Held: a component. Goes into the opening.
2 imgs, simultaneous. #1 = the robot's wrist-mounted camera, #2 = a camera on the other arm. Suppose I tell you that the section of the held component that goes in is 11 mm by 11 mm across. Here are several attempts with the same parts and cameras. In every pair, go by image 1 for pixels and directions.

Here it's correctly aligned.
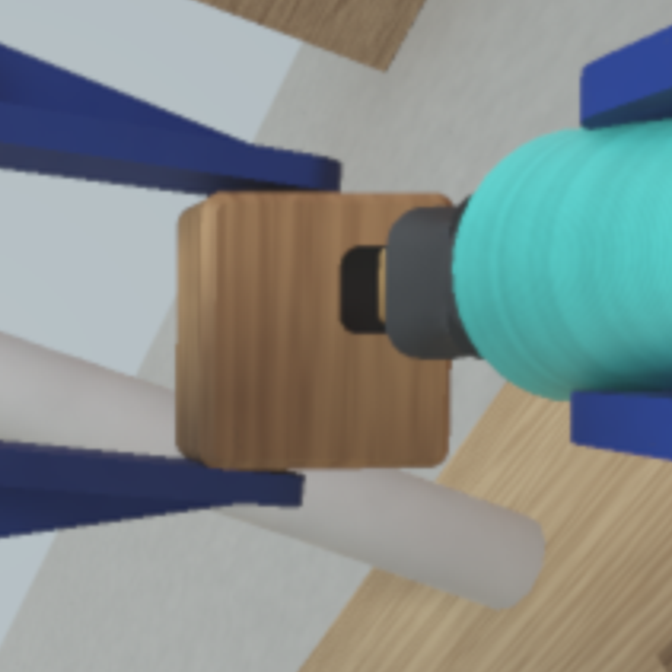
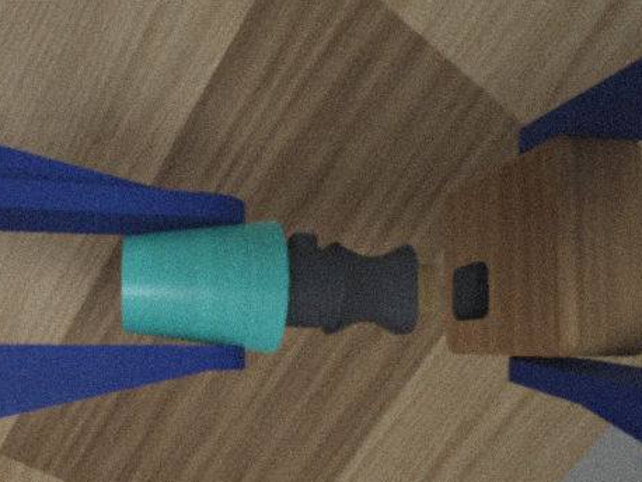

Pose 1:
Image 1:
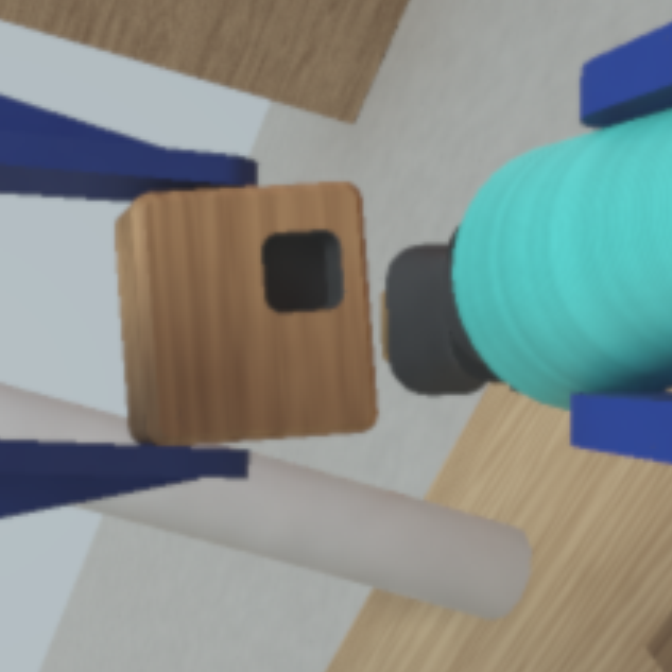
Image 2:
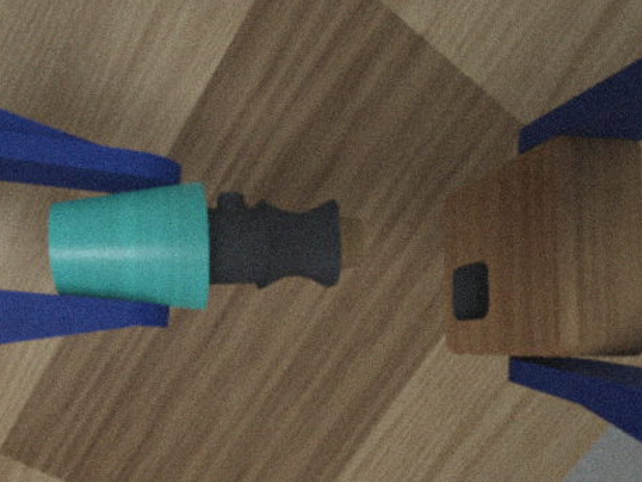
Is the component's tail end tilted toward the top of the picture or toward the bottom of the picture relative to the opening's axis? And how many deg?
3.1° up

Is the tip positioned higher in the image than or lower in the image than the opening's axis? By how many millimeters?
12.5 mm lower

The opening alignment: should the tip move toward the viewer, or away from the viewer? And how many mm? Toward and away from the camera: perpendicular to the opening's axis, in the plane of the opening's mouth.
3.3 mm toward

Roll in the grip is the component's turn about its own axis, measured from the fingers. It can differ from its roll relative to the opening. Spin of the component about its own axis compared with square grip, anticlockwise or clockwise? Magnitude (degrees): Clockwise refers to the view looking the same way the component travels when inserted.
0.0°
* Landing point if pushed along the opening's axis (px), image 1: [344, 341]

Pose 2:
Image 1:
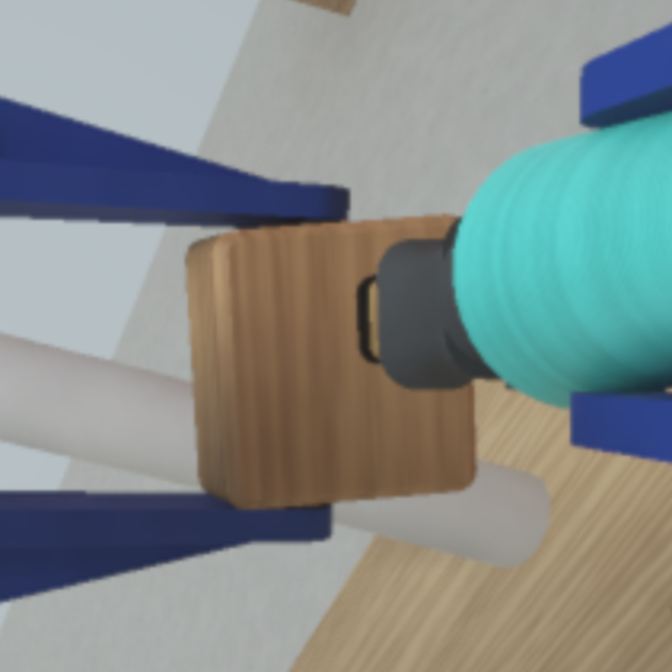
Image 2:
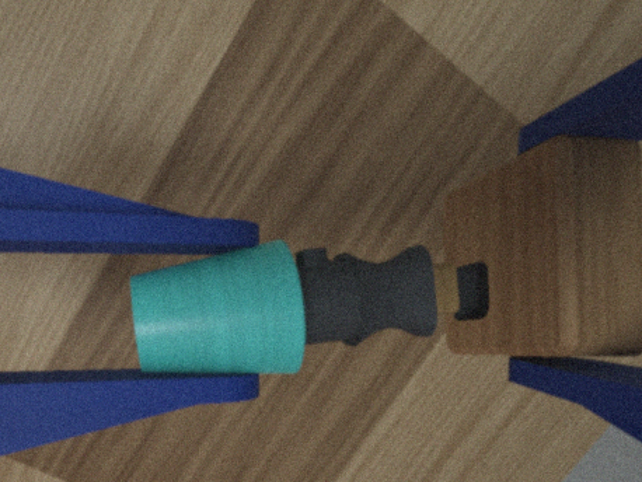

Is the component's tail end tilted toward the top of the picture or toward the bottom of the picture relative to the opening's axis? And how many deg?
7.4° up

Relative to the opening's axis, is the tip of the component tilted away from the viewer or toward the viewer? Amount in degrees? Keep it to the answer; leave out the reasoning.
1.1° toward

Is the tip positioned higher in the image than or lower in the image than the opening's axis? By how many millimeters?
0.4 mm lower

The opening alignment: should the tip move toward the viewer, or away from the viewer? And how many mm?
3.2 mm away

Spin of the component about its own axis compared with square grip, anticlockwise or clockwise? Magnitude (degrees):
0.0°
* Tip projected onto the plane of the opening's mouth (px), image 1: [379, 320]

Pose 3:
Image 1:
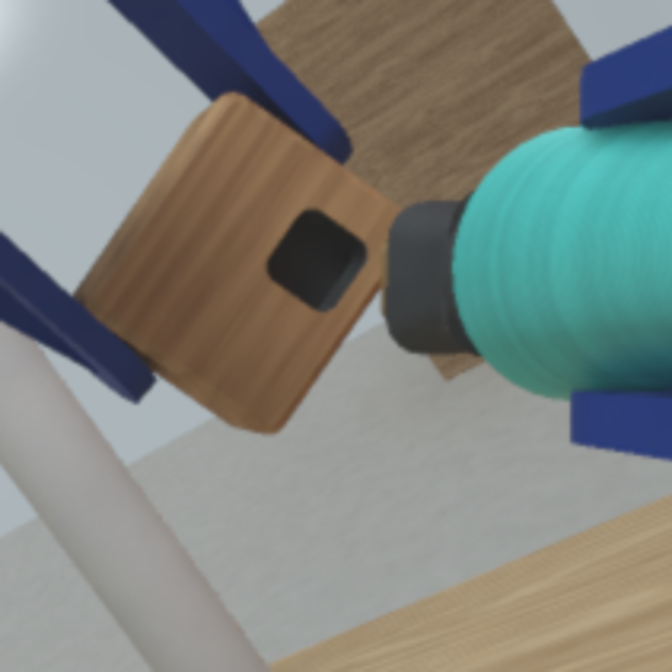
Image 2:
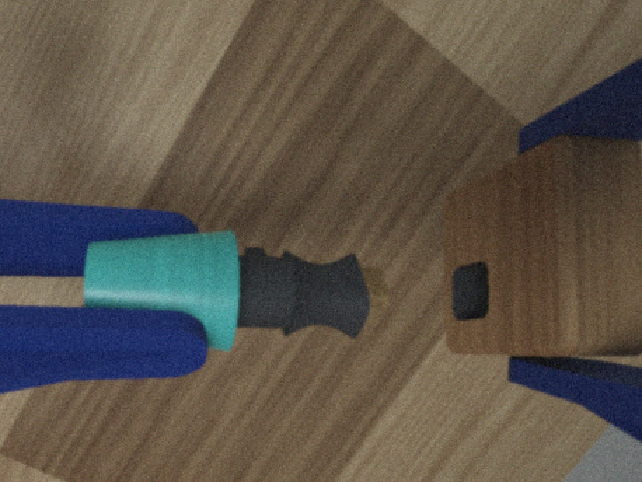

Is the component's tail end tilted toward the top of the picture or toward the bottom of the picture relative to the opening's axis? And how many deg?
0.9° down

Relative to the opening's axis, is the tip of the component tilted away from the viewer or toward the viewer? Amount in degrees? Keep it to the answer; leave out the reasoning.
0.3° away

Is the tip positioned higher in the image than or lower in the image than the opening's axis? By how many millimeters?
5.3 mm lower

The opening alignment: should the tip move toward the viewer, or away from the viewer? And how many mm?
6.2 mm toward

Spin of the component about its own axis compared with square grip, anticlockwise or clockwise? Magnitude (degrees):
0.0°
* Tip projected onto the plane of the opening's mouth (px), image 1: [361, 288]
